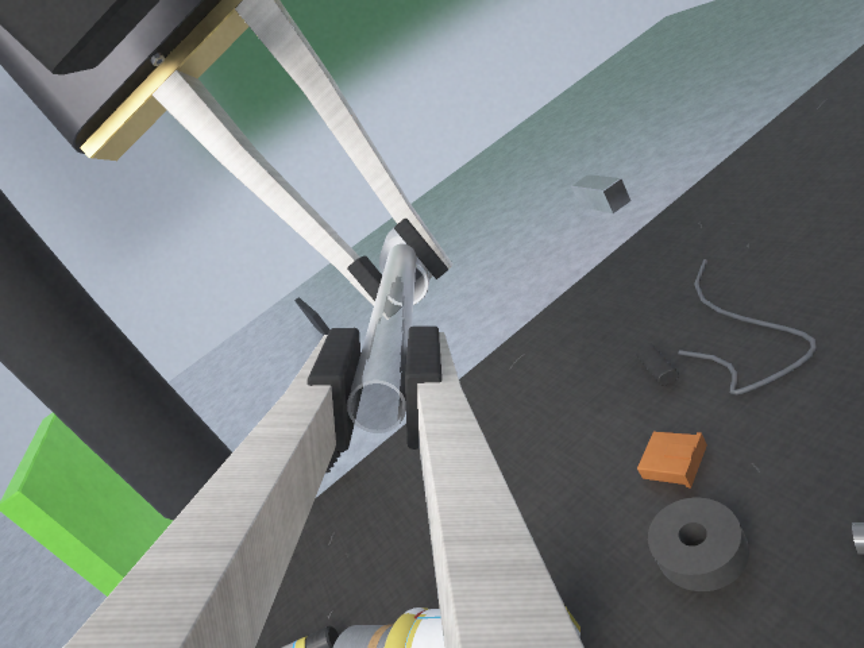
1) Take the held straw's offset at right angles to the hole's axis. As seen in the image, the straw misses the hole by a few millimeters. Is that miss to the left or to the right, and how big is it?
To the left, 0.9 mm

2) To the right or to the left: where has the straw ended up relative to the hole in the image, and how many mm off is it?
To the left, 0.9 mm

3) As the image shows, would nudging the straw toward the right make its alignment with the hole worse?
No

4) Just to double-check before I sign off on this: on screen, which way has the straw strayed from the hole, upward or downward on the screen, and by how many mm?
Upward, 9.8 mm

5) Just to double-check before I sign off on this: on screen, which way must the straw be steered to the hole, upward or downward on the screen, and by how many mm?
Downward, 9.8 mm

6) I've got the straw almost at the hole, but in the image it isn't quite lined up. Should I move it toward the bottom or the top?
bottom
